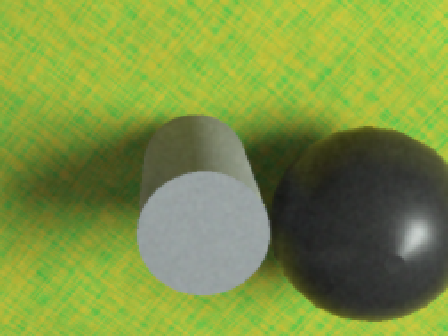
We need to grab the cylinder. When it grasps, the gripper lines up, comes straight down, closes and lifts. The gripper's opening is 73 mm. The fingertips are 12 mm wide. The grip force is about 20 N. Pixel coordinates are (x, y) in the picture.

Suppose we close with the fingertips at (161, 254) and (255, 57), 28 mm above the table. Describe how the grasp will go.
It's held firmly, and lifts cleanly.
